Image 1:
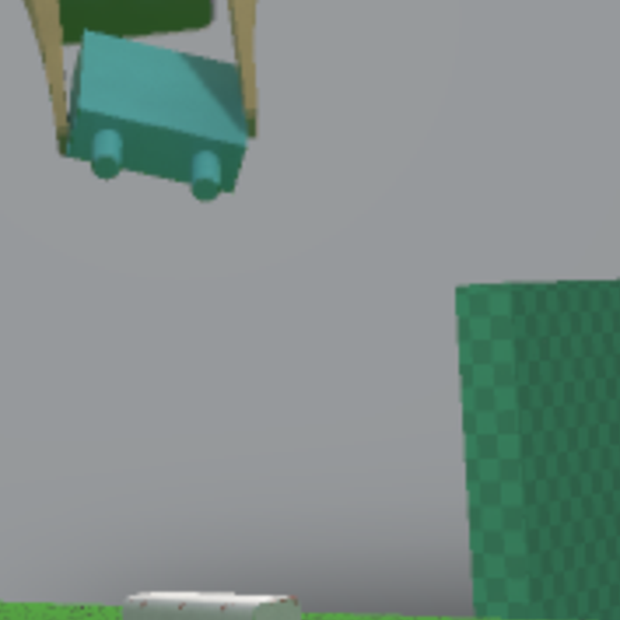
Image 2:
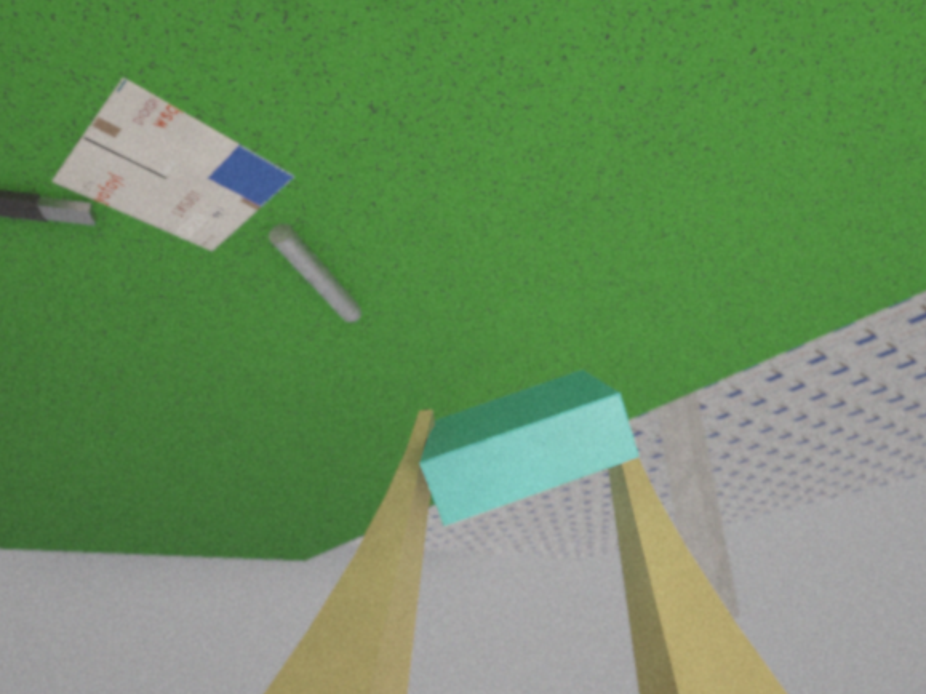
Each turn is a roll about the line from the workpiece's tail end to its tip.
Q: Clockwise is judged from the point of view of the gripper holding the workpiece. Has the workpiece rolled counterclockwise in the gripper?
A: yes
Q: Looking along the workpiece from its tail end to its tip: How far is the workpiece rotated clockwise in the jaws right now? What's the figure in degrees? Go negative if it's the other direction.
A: -18
